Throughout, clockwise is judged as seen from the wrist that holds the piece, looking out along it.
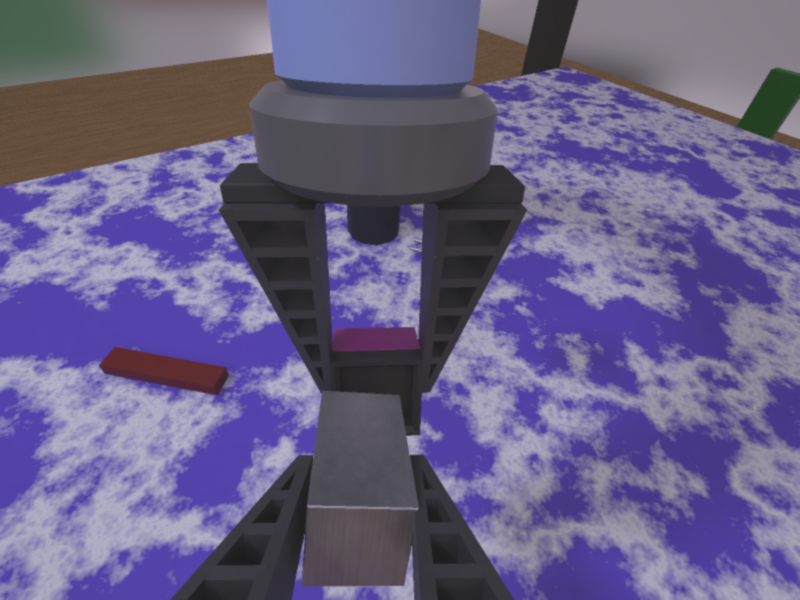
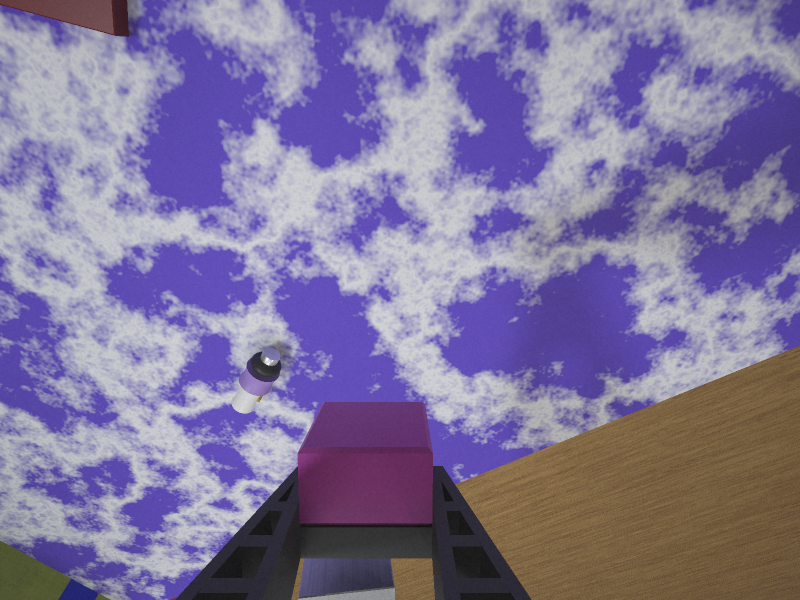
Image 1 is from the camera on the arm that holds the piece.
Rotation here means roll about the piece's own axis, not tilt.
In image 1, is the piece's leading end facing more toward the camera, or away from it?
Away
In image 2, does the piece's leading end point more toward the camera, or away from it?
Toward
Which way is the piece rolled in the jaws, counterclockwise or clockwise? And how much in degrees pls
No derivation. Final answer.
Clockwise, 7°
